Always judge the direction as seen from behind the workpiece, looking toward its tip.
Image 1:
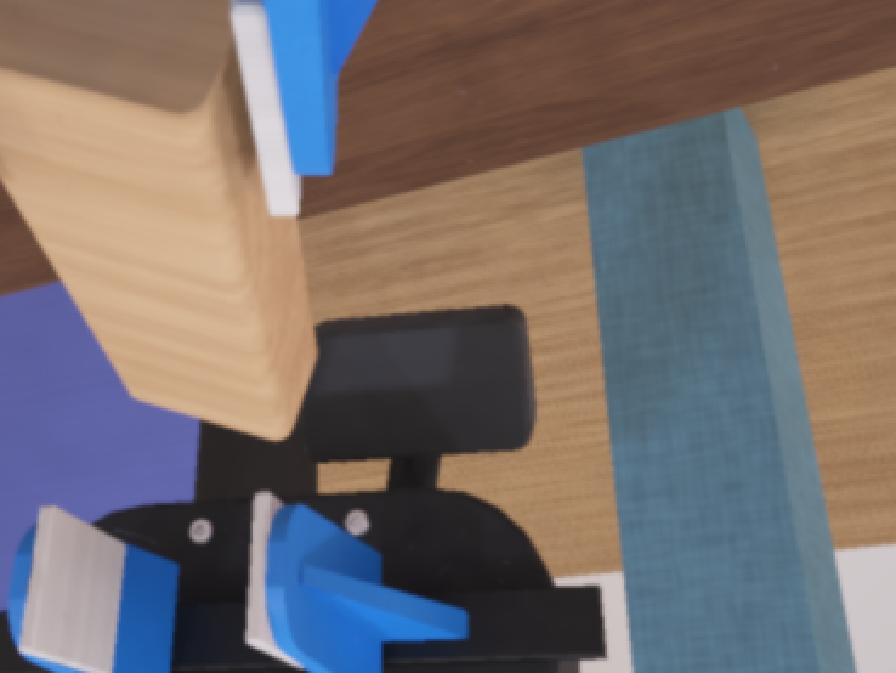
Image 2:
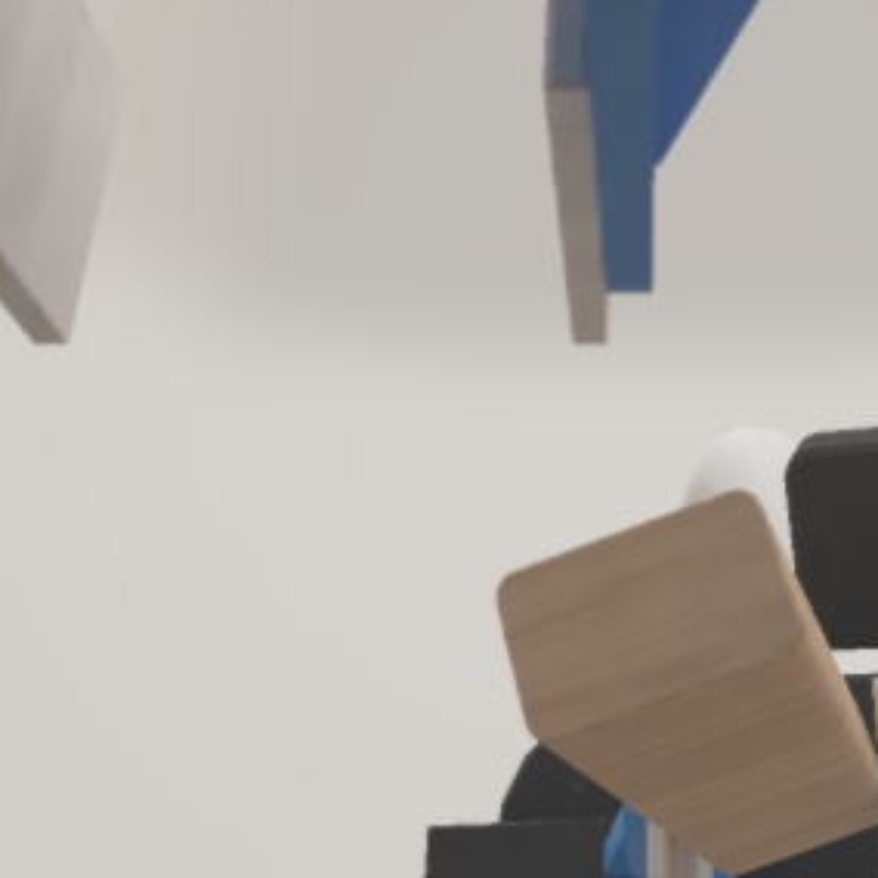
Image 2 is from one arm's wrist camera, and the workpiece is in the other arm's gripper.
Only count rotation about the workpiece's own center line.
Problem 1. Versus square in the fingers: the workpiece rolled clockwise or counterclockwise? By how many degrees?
Clockwise, 17°
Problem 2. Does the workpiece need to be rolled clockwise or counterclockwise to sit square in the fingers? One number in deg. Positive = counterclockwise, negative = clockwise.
17
